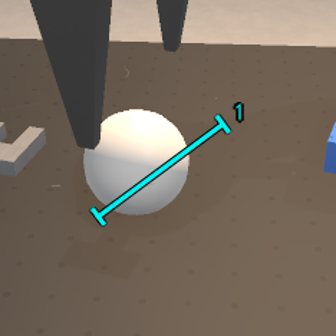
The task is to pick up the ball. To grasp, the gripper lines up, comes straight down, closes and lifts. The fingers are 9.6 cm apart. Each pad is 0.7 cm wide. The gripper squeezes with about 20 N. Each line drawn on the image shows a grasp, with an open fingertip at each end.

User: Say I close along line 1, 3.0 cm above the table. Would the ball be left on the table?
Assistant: Yes
